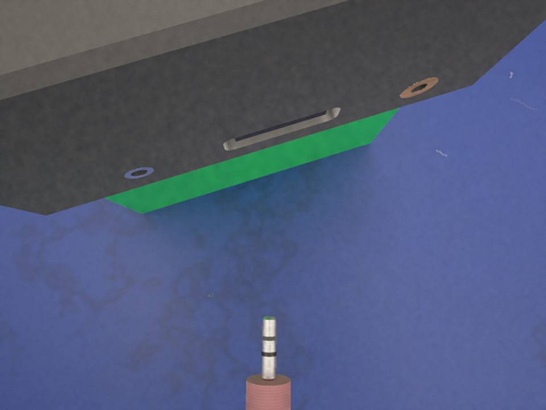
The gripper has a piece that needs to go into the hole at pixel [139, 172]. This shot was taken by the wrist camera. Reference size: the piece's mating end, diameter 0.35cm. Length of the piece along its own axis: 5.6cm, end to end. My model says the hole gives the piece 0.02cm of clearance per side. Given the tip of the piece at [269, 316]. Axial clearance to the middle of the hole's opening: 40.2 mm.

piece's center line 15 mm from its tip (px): [268, 384]
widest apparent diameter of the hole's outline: 18 px
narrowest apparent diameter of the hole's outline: 5 px
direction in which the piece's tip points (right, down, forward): [0.01, -0.98, 0.18]
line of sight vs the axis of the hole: 72 degrees
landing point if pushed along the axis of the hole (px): [221, 161]

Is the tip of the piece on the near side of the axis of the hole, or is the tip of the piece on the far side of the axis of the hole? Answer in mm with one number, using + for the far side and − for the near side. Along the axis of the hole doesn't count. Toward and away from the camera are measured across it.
7

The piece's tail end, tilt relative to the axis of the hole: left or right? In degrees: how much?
left, 19 degrees
